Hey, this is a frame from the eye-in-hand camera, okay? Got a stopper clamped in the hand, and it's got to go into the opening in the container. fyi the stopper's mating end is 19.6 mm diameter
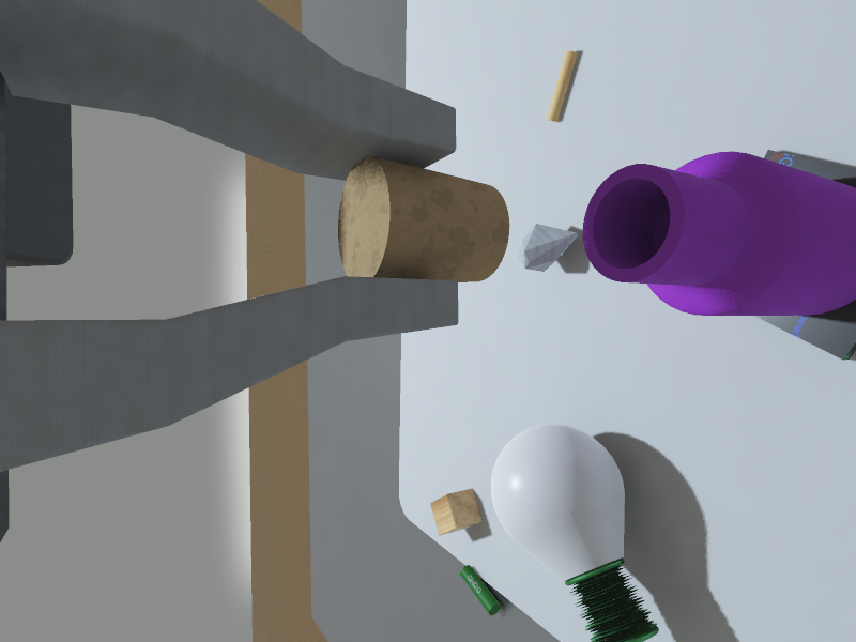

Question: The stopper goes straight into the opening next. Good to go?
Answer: Not yet. Shift the stopper 5.6 mm toward the top of the picture and 1.6 mm nearer to the camera. Then push it straight in.
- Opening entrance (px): (628, 224)
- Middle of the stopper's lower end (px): (477, 233)
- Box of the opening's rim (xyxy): [592, 178, 669, 268]
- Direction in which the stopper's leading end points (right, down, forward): [0.86, -0.01, 0.51]
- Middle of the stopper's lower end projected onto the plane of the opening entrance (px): (617, 248)
